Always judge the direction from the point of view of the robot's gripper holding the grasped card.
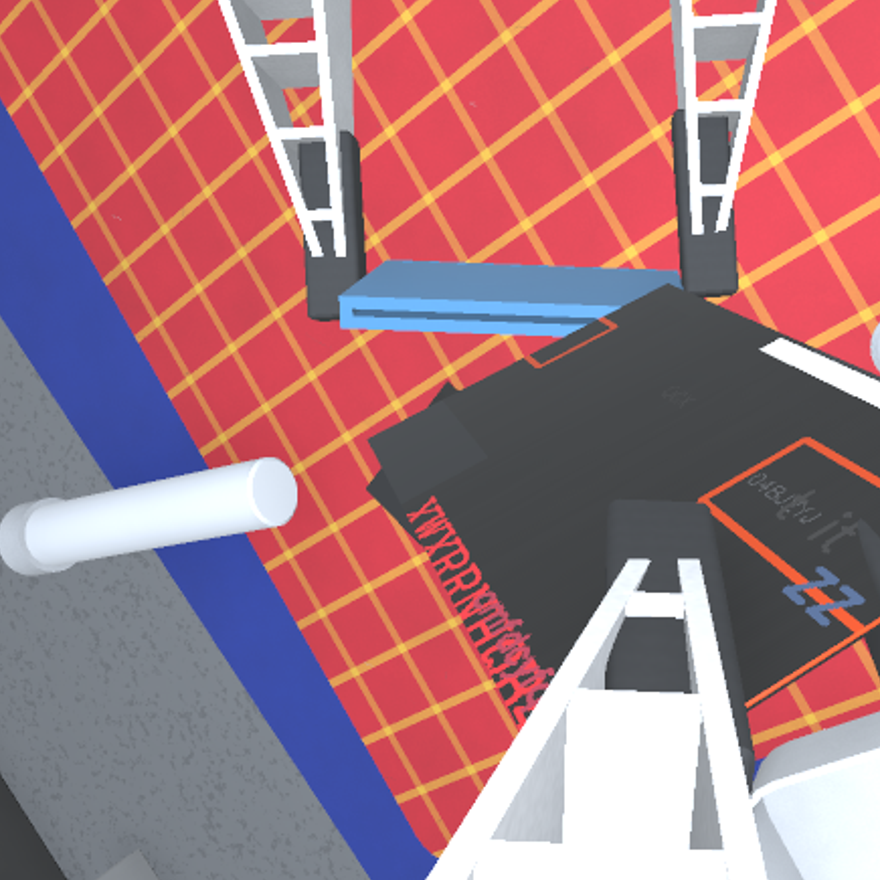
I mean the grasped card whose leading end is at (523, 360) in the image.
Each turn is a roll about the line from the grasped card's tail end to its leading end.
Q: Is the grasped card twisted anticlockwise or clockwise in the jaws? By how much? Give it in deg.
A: 24° anticlockwise
